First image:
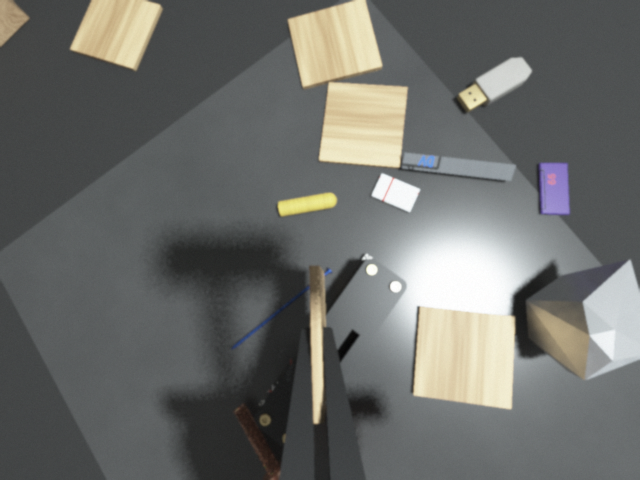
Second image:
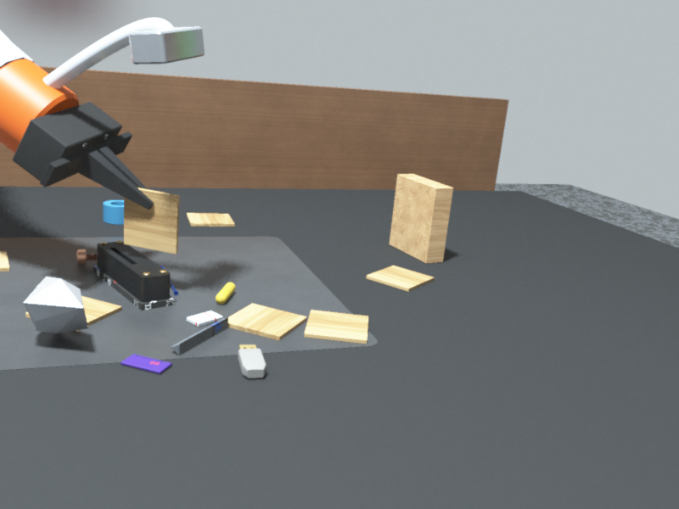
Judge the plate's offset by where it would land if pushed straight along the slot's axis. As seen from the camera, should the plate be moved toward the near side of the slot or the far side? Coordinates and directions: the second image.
far

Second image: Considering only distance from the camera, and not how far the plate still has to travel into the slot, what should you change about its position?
Move it farther from the camera

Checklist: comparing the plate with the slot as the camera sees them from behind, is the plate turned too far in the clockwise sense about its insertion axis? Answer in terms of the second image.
No

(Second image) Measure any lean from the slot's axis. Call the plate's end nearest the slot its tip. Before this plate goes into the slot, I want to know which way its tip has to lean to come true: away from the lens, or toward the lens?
Toward the lens

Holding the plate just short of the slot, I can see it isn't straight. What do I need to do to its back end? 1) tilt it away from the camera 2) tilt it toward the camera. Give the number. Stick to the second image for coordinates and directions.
1

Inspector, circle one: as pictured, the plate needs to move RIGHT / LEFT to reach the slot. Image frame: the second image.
Left

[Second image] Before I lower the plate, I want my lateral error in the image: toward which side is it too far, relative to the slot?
The right.
